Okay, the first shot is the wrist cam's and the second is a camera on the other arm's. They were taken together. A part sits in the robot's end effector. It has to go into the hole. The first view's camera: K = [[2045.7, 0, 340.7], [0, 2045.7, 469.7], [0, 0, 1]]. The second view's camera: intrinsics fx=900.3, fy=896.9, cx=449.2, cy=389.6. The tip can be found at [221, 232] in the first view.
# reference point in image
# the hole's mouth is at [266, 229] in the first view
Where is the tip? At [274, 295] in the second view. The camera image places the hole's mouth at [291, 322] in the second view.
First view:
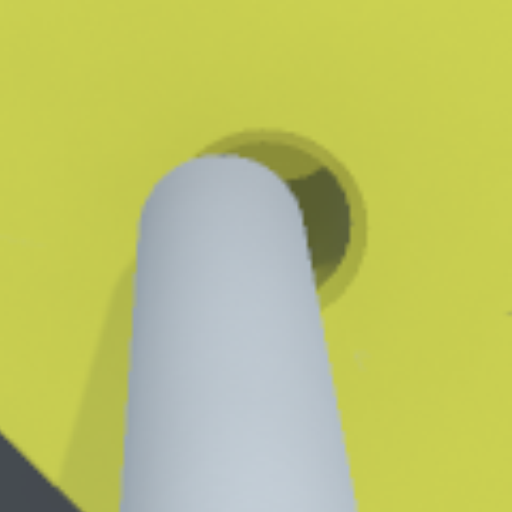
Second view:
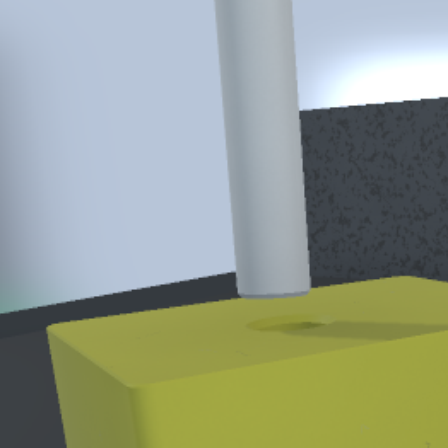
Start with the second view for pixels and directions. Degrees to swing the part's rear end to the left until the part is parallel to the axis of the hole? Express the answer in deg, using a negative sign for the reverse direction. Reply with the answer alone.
1.7

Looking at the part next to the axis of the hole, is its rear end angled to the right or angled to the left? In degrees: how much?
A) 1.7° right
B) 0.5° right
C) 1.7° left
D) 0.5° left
A

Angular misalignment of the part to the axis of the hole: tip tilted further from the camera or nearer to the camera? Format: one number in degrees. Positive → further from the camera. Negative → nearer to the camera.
-3.7

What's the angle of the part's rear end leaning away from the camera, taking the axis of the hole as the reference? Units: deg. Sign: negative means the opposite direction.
3.7

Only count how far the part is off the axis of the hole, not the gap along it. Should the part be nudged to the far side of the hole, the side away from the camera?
Yes
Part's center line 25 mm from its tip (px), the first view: [226, 321]
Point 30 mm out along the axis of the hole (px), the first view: [253, 333]
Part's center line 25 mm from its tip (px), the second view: [266, 176]
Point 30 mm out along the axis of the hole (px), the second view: [277, 183]
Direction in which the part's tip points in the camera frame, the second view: [0.04, 0.98, 0.19]
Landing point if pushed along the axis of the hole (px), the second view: [278, 325]
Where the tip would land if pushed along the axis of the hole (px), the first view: [224, 212]
